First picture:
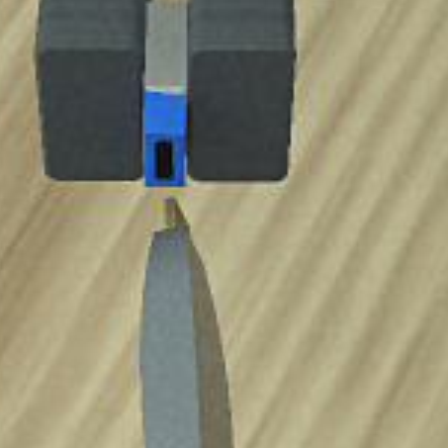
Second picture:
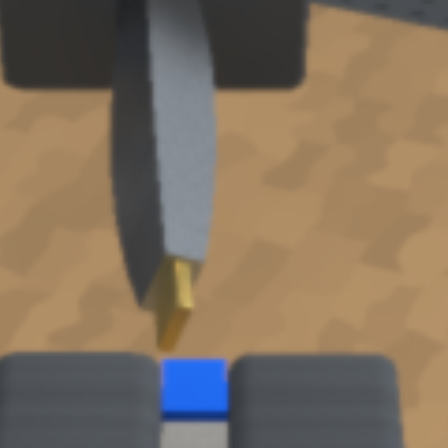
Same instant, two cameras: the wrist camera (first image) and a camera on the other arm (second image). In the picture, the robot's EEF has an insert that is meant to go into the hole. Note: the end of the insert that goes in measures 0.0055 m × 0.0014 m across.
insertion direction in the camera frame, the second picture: [-0.01, 0.67, -0.74]
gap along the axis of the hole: 8.3 mm
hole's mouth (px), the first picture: (164, 161)
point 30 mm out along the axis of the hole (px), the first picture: (158, 361)
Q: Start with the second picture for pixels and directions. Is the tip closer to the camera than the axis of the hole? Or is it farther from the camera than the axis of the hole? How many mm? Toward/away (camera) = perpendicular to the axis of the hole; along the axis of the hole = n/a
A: farther, 0.1 mm
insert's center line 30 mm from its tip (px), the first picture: (188, 420)
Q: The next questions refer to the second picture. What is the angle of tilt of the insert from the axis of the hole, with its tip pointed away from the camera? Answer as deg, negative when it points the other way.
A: 2
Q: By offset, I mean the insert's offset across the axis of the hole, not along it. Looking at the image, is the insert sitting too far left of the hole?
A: Yes
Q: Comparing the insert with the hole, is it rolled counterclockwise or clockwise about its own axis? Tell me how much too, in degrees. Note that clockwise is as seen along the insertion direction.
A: counterclockwise, 20°
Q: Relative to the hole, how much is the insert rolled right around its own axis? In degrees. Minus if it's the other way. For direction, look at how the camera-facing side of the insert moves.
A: 20
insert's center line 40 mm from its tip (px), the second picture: (156, 49)
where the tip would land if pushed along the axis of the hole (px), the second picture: (173, 398)
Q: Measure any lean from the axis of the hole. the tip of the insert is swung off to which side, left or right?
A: right
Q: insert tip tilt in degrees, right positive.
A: 3
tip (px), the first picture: (177, 213)
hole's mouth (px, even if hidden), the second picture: (194, 397)
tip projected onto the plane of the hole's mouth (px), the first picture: (178, 161)
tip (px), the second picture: (174, 329)
